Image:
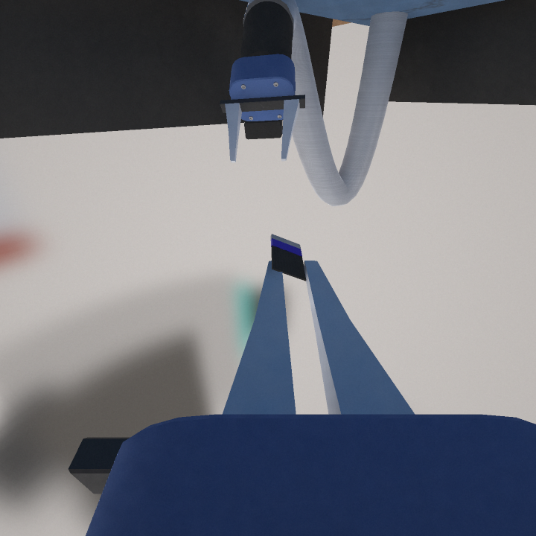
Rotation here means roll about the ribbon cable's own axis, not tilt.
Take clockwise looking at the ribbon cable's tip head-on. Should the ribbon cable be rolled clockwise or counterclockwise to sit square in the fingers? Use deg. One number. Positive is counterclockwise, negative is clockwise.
-23
